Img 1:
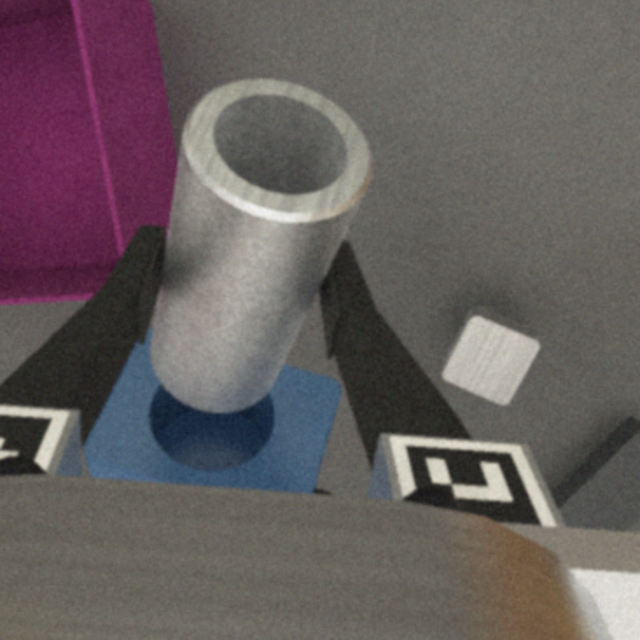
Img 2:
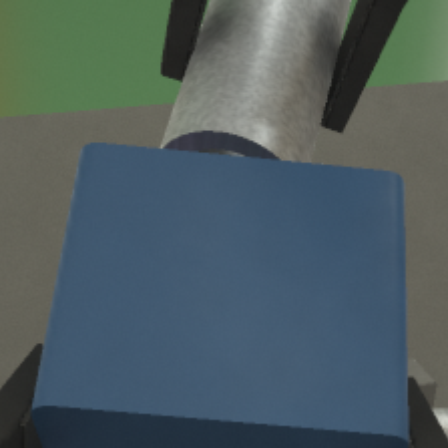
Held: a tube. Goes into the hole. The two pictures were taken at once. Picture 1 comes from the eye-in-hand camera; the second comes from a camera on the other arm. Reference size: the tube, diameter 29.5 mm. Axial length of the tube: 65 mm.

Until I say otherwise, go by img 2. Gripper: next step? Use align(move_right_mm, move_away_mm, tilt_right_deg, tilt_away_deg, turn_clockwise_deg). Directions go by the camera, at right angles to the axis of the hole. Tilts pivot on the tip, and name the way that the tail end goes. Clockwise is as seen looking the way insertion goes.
align(1.2, -5.8, -9, 3, 0)
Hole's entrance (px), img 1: (212, 413)
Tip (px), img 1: (216, 353)
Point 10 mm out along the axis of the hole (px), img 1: (212, 391)
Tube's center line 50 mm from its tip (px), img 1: (260, 207)
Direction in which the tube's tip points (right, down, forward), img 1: [-0.19, 0.51, 0.84]
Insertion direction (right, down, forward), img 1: [-0.06, 0.59, 0.80]
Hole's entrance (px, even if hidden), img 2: (229, 238)
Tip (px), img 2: (227, 189)
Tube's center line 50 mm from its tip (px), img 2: (279, 11)
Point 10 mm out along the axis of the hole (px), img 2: (232, 195)
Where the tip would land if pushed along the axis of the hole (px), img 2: (220, 257)
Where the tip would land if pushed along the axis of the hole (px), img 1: (215, 392)
